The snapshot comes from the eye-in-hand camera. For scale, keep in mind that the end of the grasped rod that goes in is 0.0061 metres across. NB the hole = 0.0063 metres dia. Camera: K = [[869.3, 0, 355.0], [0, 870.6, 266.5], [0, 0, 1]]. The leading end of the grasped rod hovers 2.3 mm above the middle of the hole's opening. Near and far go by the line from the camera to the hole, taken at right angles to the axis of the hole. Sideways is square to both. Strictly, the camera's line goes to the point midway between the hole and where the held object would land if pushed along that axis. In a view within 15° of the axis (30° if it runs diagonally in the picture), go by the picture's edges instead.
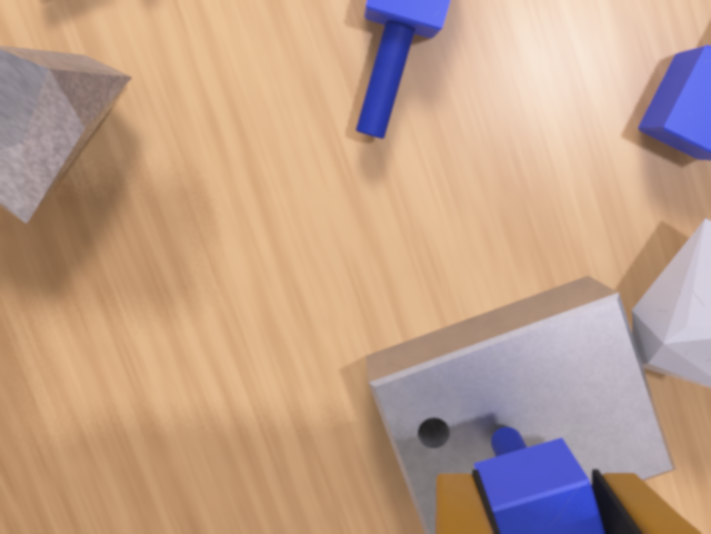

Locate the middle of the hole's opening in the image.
(433, 433)
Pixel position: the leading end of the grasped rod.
(506, 441)
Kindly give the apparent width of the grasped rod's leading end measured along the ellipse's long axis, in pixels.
32
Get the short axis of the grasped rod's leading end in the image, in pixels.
30
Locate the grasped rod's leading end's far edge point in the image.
(512, 455)
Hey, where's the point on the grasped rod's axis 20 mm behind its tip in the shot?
(526, 484)
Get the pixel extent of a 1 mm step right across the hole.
5.2
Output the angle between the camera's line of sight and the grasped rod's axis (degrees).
23
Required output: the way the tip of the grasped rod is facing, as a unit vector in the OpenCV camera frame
[0.00, -0.17, 0.99]
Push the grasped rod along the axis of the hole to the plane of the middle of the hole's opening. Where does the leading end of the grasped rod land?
(504, 437)
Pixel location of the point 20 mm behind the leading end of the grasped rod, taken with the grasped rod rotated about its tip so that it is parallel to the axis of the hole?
(528, 482)
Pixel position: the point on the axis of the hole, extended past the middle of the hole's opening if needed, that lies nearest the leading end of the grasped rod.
(435, 437)
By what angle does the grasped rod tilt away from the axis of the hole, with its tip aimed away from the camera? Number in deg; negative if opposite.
-1
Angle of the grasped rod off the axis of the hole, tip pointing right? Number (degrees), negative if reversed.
1
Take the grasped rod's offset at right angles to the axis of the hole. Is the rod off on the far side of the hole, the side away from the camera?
Yes
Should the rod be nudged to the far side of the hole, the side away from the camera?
No
